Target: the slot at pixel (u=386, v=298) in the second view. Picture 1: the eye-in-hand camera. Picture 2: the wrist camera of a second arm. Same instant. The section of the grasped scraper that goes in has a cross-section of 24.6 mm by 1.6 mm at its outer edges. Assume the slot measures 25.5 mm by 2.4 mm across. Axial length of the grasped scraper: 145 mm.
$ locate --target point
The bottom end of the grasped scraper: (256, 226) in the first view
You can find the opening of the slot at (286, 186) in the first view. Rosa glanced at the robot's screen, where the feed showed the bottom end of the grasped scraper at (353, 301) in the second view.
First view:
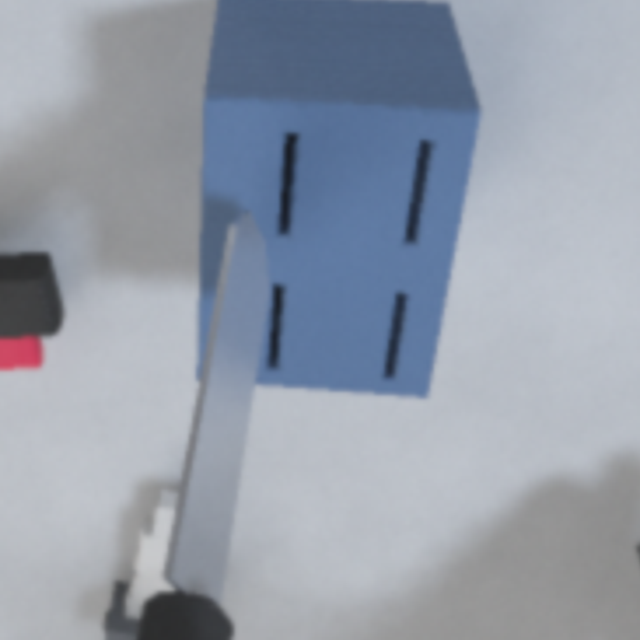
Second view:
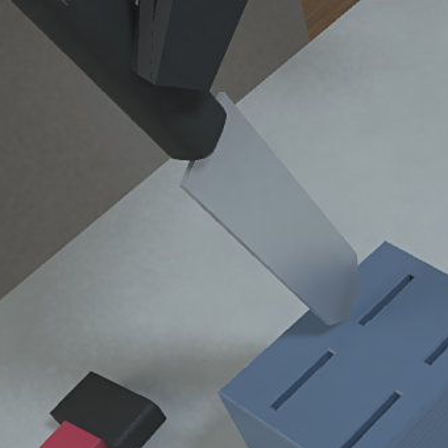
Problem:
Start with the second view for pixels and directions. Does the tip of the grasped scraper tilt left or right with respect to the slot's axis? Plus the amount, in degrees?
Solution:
Right, 19°

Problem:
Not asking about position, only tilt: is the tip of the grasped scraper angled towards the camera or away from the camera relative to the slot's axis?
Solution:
Away

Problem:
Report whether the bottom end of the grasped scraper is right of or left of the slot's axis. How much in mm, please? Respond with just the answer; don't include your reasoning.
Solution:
Left, 10.5 mm

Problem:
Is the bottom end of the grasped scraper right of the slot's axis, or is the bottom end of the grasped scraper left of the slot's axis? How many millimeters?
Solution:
Left, 10.5 mm

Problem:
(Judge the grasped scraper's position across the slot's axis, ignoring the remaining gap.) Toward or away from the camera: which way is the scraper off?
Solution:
Toward the camera

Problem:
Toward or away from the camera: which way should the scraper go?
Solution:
Away from the camera

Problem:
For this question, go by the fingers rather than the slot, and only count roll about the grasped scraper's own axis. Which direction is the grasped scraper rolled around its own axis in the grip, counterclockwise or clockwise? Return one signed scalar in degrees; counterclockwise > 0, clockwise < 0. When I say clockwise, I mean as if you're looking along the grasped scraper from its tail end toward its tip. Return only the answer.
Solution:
20

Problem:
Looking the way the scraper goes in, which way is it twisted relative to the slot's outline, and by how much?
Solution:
Counterclockwise, 17°

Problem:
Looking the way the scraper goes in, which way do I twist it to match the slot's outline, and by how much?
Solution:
Clockwise, 17°
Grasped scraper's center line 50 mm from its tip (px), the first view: (215, 459)
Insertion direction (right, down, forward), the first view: [0.10, -0.52, 0.85]
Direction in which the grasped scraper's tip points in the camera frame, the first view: [0.20, -0.76, 0.61]
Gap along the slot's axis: 2.6 mm
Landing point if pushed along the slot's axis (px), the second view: (354, 307)
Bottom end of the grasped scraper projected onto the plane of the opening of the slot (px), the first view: (256, 219)

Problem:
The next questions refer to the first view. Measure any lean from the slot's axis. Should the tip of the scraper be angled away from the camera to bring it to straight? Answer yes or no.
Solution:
yes

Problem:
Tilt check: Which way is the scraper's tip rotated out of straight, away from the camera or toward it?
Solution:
The tip is rotated 20° toward the camera.
